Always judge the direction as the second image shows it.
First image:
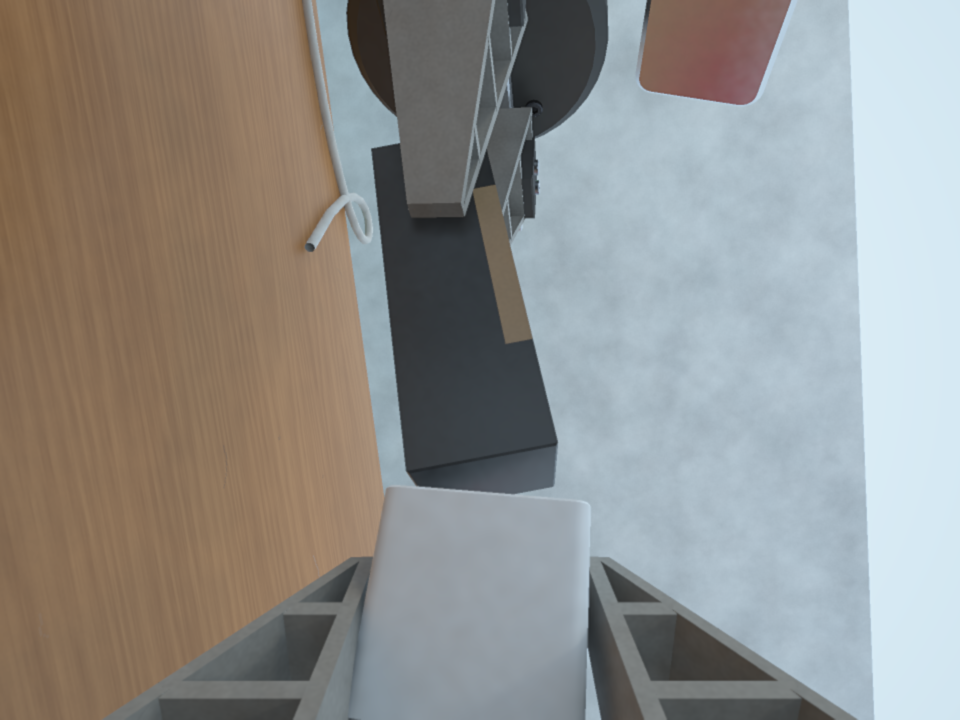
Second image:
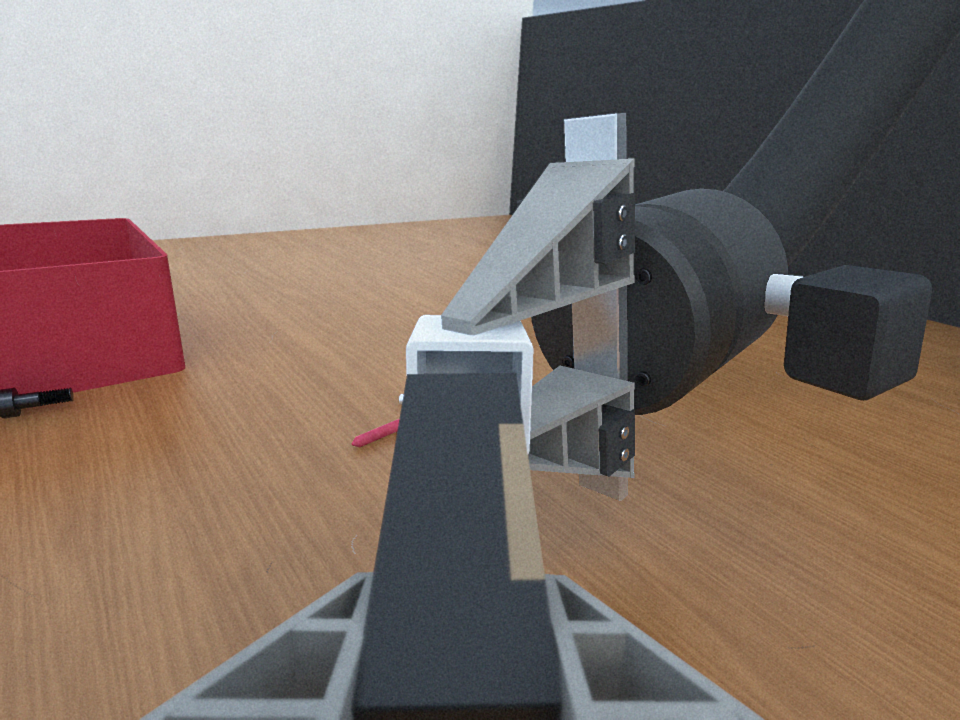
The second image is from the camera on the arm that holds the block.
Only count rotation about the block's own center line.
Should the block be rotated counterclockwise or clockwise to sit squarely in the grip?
Clockwise
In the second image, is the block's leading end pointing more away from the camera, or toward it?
Away
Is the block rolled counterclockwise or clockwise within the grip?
Counterclockwise
